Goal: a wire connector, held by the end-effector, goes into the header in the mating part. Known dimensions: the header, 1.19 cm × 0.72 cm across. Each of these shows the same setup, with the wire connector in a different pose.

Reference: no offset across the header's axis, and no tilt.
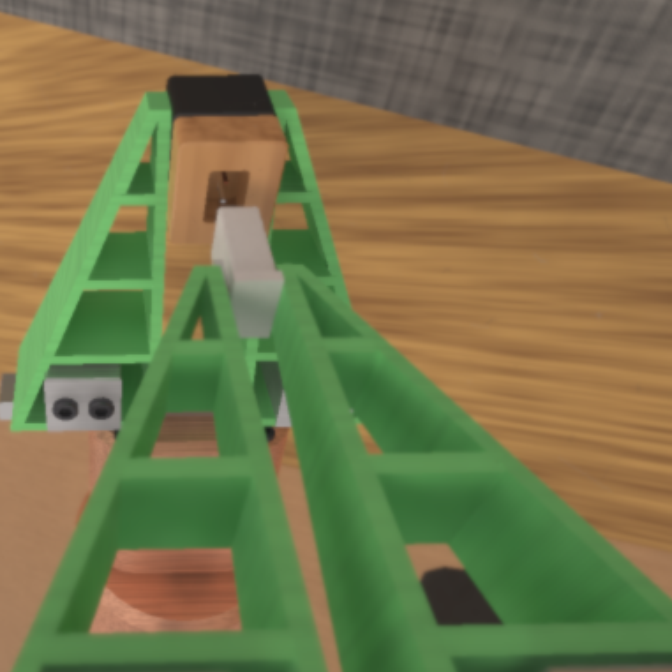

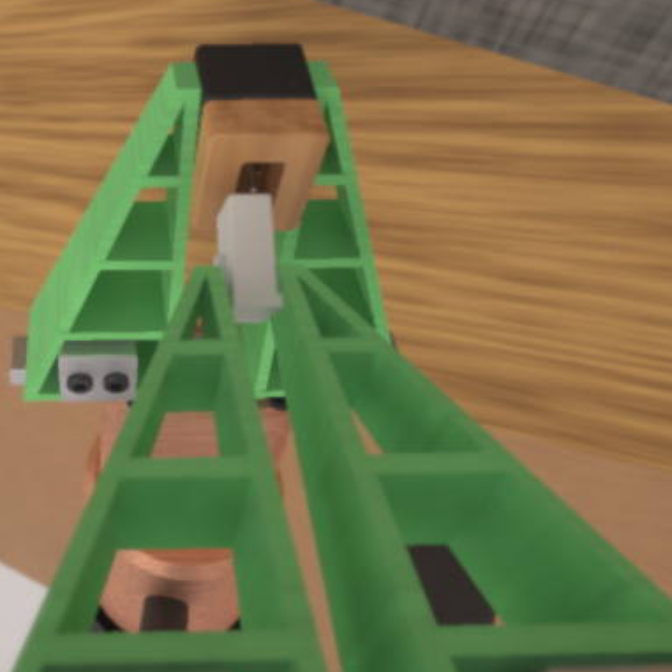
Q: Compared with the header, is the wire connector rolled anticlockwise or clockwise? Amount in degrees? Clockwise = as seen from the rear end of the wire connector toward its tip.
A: 0°

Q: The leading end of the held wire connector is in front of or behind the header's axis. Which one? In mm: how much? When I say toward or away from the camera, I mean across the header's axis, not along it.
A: In front, 1 mm

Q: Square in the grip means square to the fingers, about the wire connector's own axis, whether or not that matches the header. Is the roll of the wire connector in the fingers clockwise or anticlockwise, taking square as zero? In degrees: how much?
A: 0°
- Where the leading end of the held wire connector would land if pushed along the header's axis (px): (239, 186)
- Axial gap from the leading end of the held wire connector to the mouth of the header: 4 mm

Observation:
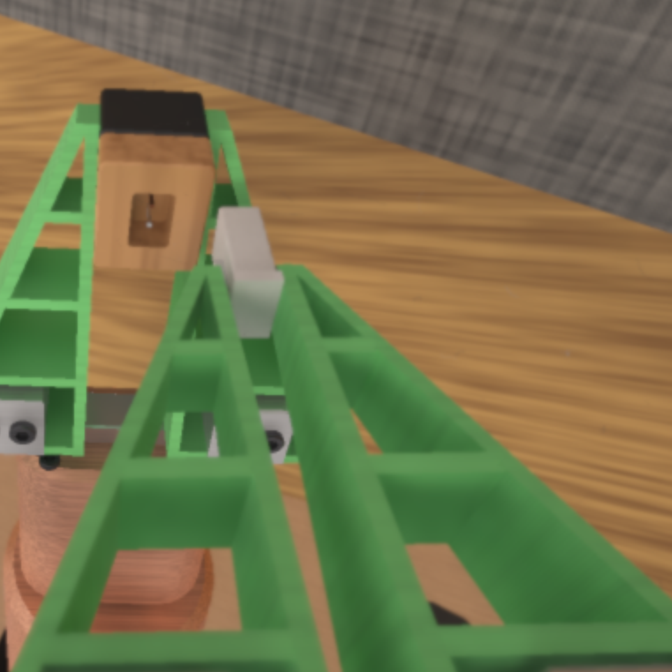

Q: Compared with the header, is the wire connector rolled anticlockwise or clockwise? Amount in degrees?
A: Anticlockwise, 3°

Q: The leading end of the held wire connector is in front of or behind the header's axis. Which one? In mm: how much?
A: Behind, 5 mm

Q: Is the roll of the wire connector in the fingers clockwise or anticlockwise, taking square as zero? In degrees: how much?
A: 0°
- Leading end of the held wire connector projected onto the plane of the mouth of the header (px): (234, 230)
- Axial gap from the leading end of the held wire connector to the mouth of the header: 0 mm

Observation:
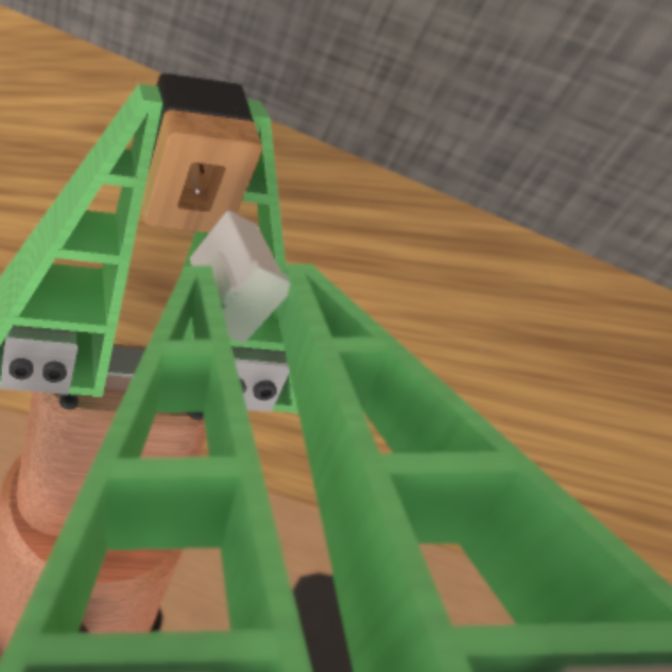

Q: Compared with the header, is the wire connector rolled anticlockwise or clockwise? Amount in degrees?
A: Clockwise, 22°

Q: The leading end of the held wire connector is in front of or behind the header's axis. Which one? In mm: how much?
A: In front, 5 mm

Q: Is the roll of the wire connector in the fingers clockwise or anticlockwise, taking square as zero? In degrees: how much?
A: Clockwise, 31°
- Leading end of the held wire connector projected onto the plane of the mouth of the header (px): (206, 164)
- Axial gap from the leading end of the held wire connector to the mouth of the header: 22 mm

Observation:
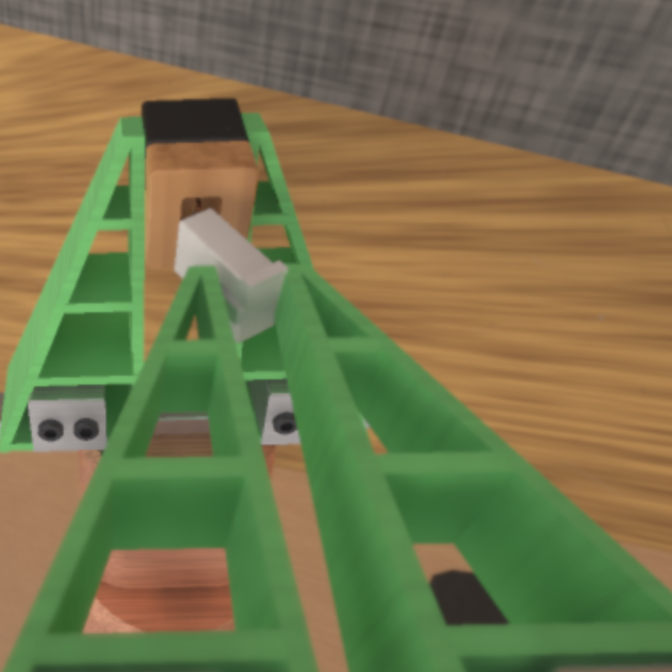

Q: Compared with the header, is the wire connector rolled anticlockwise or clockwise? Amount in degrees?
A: Clockwise, 1°

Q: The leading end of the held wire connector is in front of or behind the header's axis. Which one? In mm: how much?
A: In front, 4 mm

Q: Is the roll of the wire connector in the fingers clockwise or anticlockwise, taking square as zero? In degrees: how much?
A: 0°
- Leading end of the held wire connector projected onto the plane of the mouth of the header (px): (186, 208)
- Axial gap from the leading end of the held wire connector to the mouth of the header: 8 mm

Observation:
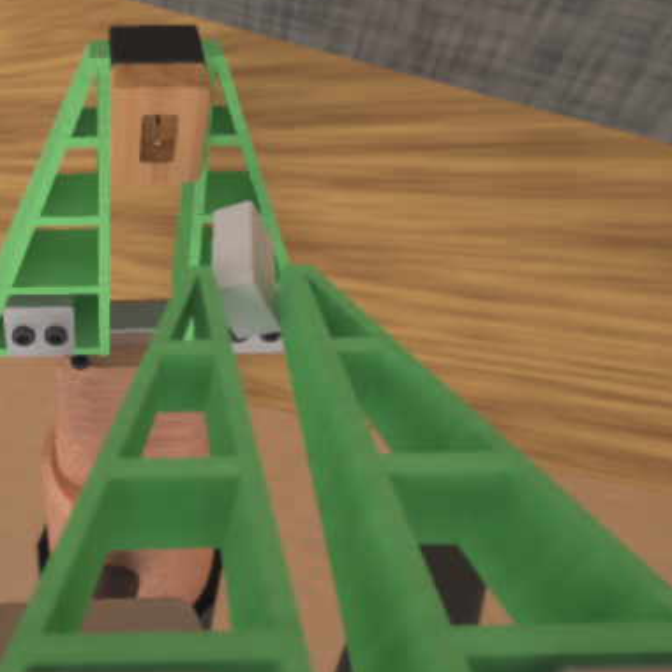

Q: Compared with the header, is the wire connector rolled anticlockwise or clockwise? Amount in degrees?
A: Anticlockwise, 29°

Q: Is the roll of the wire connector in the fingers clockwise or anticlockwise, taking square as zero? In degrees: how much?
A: Anticlockwise, 30°
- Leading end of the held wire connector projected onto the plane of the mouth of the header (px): (222, 128)
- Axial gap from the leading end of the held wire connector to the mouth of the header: 27 mm

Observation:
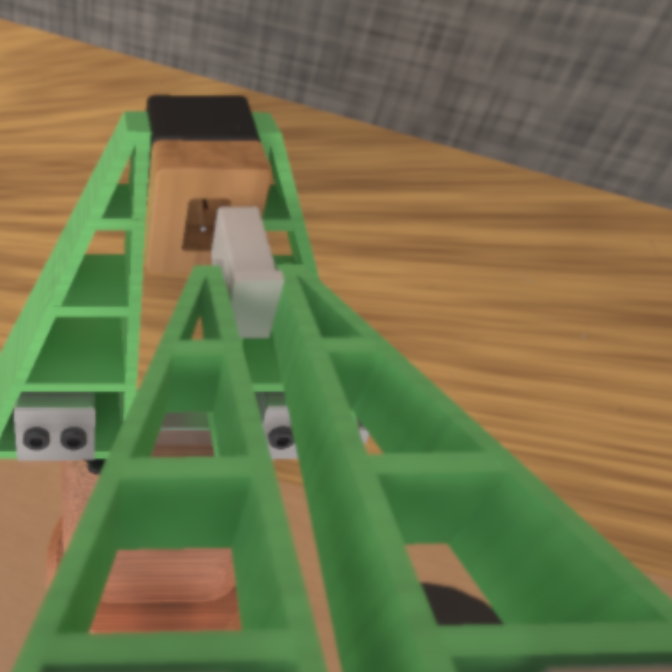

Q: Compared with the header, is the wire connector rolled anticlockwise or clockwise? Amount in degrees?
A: Anticlockwise, 1°

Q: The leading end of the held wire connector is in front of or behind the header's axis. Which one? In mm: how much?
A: Behind, 2 mm

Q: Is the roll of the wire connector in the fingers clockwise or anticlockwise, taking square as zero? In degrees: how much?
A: 0°
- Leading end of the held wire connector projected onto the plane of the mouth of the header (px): (233, 228)
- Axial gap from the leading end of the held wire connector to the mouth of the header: 1 mm

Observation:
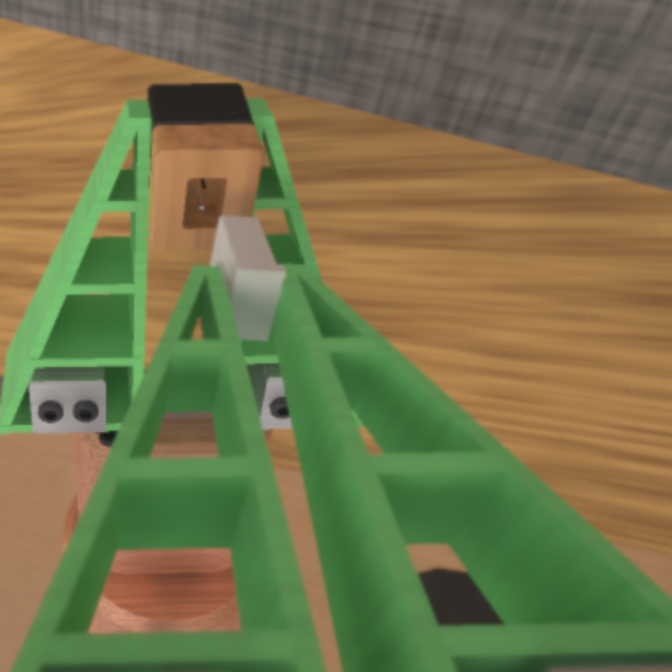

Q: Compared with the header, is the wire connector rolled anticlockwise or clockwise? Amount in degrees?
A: Clockwise, 5°

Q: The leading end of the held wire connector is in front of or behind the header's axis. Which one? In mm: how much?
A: Behind, 1 mm

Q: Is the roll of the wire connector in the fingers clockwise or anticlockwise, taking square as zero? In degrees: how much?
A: Clockwise, 5°
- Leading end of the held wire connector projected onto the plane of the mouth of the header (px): (224, 205)
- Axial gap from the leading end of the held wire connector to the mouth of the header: 11 mm
